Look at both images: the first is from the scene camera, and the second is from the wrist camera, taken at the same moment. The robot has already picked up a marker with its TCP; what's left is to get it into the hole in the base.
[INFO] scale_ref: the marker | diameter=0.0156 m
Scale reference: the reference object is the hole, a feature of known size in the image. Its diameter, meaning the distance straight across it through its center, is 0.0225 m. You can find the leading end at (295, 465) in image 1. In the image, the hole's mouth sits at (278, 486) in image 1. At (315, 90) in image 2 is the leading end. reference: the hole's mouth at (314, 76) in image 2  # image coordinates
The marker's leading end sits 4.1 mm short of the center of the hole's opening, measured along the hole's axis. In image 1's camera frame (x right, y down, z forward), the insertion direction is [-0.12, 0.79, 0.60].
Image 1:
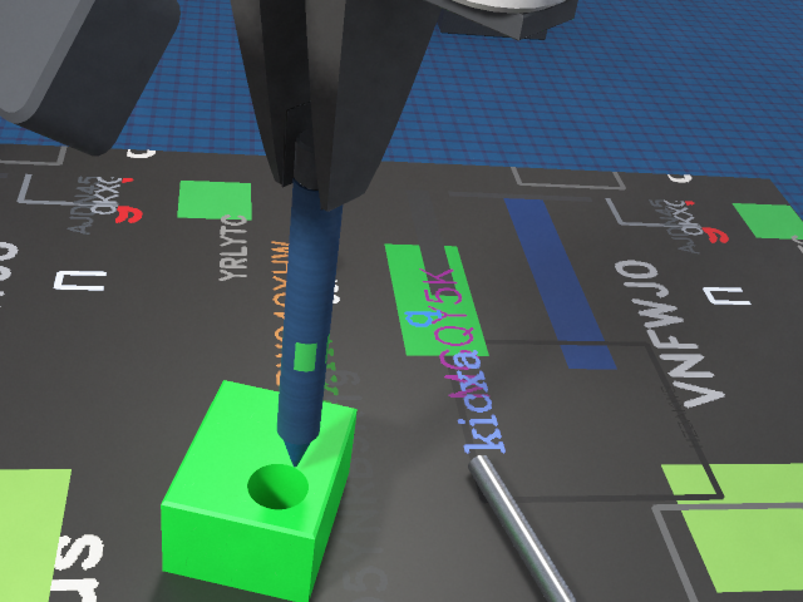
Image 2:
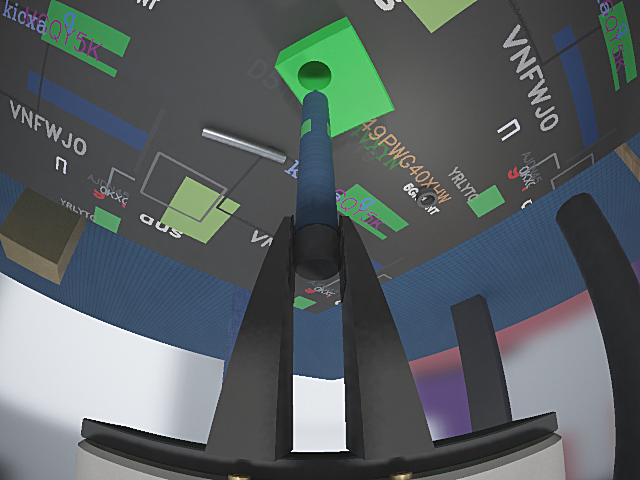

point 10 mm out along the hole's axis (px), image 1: (279, 467)
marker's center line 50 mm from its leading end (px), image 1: (303, 364)
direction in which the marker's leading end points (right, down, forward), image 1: [-0.12, 0.79, 0.60]
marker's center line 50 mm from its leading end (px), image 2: (315, 127)
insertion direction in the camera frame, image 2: [-0.02, -0.80, 0.61]
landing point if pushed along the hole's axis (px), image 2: (315, 88)
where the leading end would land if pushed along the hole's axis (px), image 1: (294, 473)

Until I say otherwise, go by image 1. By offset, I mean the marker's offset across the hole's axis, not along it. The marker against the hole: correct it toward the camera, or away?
toward the camera

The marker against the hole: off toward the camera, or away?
away
